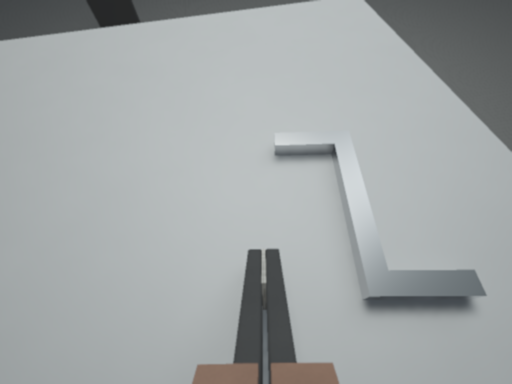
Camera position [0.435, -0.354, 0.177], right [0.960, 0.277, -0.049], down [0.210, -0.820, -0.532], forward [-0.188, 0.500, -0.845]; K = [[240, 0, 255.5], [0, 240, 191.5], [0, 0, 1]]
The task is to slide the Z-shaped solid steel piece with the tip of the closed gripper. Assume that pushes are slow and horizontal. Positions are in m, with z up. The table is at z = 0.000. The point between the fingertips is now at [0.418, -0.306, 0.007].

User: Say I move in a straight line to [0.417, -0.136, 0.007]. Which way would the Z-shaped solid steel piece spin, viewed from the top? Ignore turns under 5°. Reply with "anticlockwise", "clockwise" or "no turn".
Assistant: clockwise

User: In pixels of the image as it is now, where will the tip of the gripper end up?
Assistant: [304, 105]

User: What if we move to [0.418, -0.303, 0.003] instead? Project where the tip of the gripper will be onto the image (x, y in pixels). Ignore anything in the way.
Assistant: [265, 256]

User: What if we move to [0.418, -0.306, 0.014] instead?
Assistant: [263, 256]

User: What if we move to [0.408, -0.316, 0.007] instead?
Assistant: [246, 269]

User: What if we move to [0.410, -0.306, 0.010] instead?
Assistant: [251, 254]

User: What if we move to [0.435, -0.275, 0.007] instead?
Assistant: [295, 225]
